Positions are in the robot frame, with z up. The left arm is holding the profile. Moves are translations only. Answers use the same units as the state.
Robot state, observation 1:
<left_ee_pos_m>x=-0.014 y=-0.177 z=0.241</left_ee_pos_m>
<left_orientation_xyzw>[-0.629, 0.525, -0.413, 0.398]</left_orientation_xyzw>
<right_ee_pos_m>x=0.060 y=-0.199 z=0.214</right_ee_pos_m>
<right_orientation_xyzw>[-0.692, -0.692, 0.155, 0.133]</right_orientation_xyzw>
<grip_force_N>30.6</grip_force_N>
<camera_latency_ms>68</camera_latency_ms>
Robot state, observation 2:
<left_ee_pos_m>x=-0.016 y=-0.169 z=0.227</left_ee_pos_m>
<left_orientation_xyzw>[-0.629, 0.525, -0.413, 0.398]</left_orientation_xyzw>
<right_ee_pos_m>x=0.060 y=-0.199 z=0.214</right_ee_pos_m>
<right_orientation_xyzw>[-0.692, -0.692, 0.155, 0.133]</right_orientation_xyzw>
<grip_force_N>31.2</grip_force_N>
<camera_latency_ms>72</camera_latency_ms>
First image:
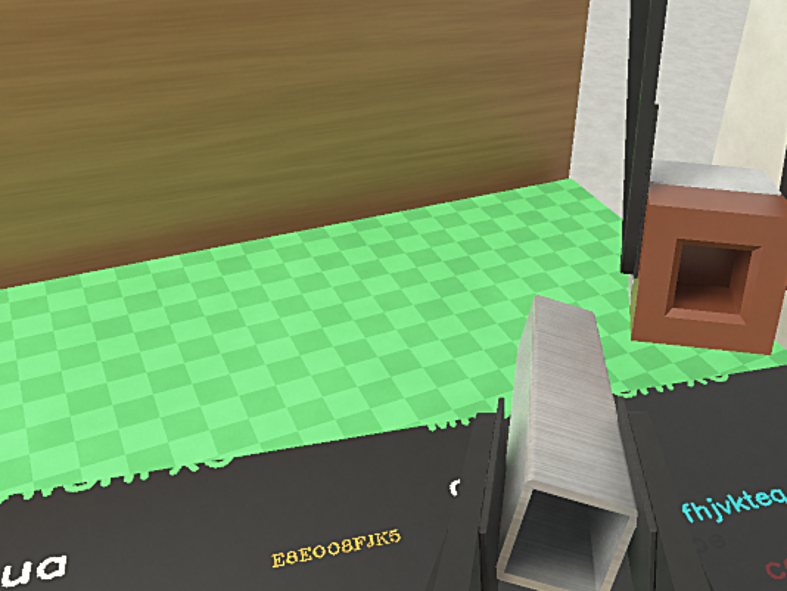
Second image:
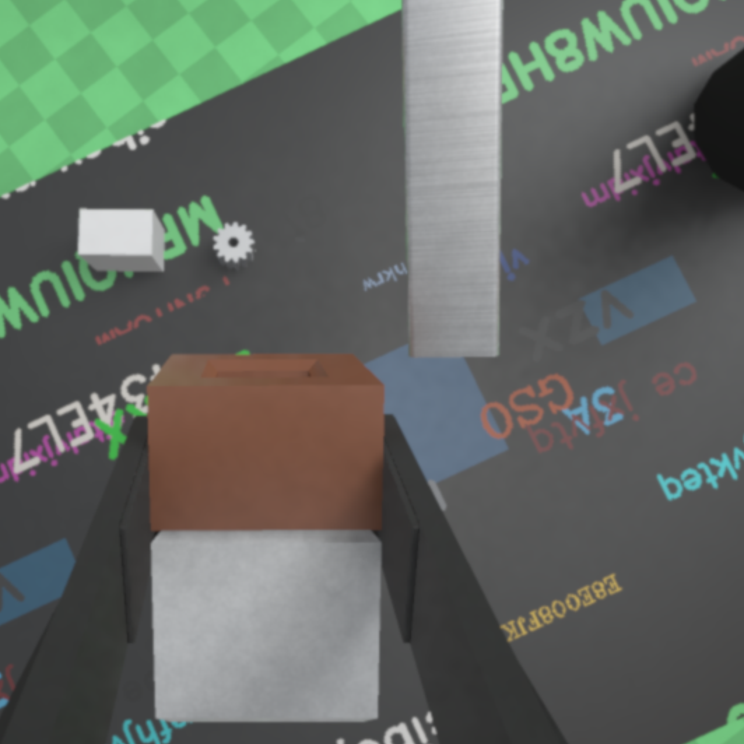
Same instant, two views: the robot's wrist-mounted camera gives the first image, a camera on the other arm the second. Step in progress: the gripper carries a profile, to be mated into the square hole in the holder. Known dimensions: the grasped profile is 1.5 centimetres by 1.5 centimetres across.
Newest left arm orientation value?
[-0.629, 0.525, -0.413, 0.398]
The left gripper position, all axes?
x=-0.016 y=-0.169 z=0.227
